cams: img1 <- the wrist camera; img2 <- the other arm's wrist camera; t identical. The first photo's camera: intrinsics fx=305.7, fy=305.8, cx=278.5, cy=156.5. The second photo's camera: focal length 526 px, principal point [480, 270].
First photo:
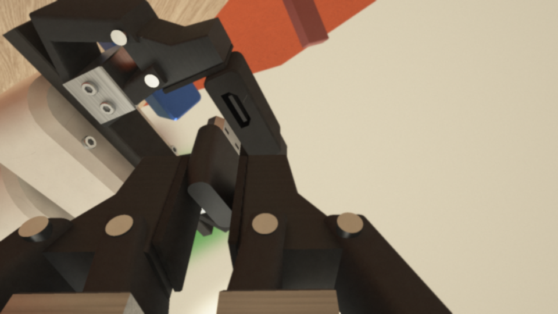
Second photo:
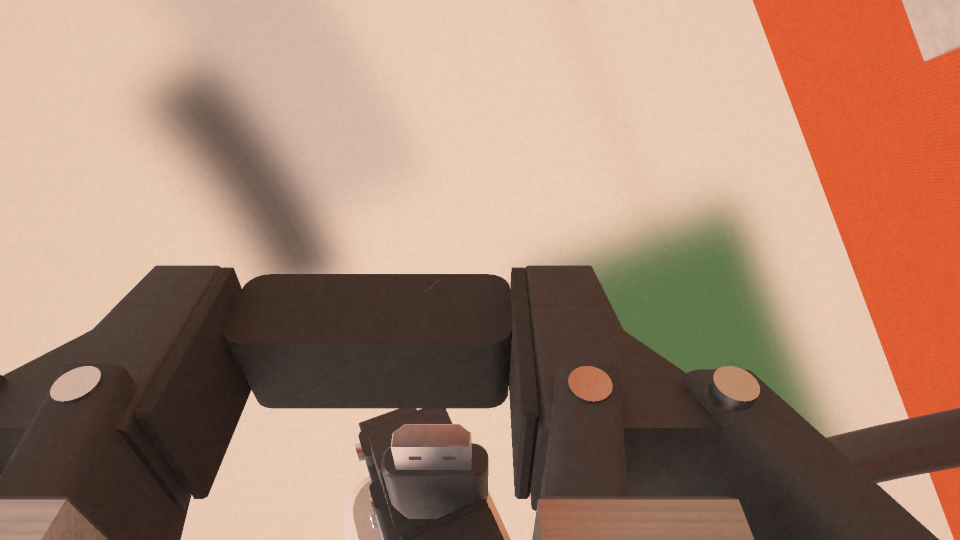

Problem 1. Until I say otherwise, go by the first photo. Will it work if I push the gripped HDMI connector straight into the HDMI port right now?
Not yet. Move the gripped HDMI connector 2.2 mm right. Then push it straight in.
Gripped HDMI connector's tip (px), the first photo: [226, 133]
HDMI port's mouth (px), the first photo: [237, 110]
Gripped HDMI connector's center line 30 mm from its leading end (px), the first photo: [214, 206]
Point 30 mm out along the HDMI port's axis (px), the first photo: [228, 166]
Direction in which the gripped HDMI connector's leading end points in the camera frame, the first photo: [-0.03, -0.63, 0.78]
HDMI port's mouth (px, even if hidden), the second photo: [418, 376]
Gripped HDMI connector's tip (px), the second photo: [431, 434]
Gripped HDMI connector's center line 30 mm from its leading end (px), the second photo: [440, 505]
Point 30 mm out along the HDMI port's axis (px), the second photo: [430, 466]
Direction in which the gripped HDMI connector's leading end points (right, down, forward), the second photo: [0.00, -0.73, -0.69]
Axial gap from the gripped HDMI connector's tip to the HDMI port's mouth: 14.7 mm
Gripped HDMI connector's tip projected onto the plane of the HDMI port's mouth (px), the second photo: [425, 385]
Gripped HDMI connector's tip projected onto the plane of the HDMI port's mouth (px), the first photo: [231, 108]
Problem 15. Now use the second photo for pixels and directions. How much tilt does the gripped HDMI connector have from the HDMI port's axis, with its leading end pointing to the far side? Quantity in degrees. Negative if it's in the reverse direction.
-1
